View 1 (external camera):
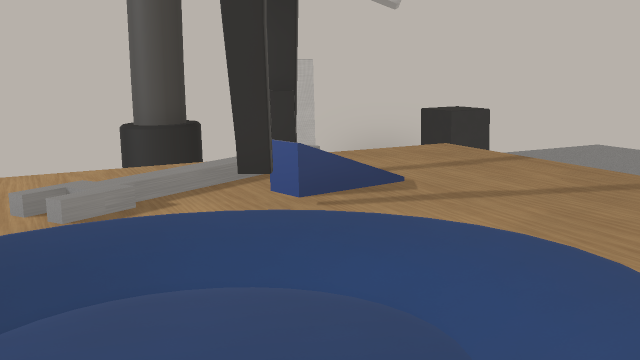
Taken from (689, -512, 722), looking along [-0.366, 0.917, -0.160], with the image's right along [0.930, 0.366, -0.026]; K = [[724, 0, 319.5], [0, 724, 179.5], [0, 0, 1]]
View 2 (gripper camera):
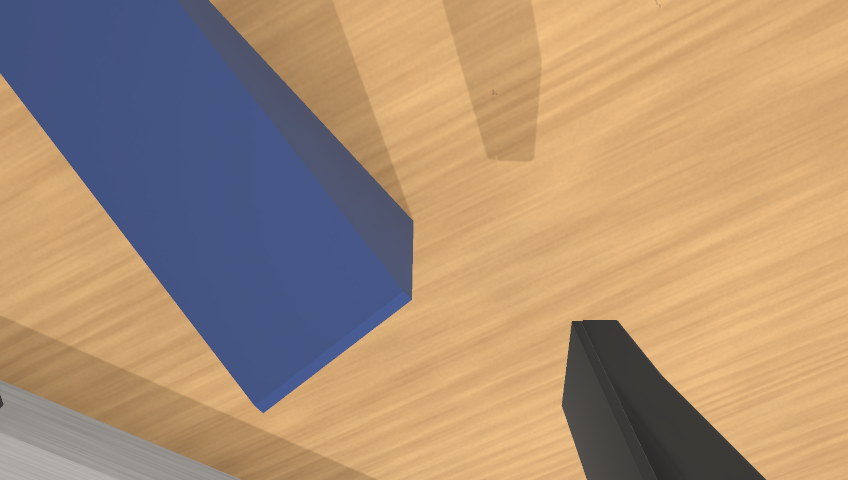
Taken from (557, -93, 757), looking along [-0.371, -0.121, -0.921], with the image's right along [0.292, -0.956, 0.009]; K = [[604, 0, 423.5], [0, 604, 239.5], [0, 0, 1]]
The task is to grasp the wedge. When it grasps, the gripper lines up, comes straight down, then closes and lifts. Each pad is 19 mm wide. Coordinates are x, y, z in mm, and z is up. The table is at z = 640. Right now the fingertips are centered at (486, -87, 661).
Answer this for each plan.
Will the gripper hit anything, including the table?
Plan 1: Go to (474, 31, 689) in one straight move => Yes.
